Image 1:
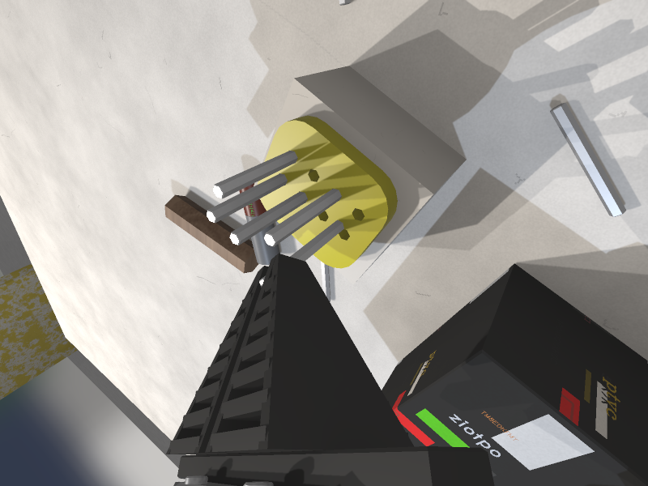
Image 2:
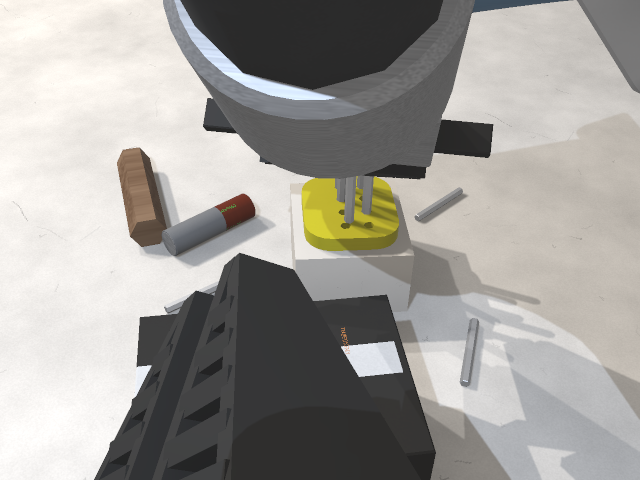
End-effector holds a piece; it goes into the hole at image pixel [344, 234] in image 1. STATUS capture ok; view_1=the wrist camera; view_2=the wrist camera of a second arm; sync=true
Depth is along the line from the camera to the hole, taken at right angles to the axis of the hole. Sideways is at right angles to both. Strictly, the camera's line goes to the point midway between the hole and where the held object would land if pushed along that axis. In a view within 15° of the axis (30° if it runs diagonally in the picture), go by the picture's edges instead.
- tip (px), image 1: (339, 225)
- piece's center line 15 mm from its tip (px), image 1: (314, 245)
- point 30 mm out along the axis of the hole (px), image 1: (290, 280)
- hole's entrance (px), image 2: (345, 225)
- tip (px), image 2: (348, 221)
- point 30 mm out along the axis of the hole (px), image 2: (348, 169)
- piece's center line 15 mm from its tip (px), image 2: (350, 194)
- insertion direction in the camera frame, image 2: [-0.02, 0.77, 0.64]
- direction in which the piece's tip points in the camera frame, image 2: [-0.02, 0.77, 0.64]
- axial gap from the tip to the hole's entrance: 0.1 mm
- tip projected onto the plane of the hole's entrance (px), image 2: (348, 221)
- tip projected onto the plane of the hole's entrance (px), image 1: (339, 225)
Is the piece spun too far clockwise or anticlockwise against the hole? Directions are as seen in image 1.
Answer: clockwise
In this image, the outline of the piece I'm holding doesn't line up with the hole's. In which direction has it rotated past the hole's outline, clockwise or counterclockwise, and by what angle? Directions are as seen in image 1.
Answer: Clockwise, 13°.
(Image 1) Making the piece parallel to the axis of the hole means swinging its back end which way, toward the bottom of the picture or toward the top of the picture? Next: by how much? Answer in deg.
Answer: 0°
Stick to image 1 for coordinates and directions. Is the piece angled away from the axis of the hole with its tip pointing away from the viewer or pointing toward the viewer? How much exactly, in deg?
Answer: 0°
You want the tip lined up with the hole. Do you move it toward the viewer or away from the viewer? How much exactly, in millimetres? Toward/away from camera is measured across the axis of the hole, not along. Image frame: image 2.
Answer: 3.4 mm toward
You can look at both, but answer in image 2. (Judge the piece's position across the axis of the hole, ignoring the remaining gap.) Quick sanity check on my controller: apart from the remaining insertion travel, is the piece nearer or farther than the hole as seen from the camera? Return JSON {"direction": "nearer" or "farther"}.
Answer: {"direction": "farther"}
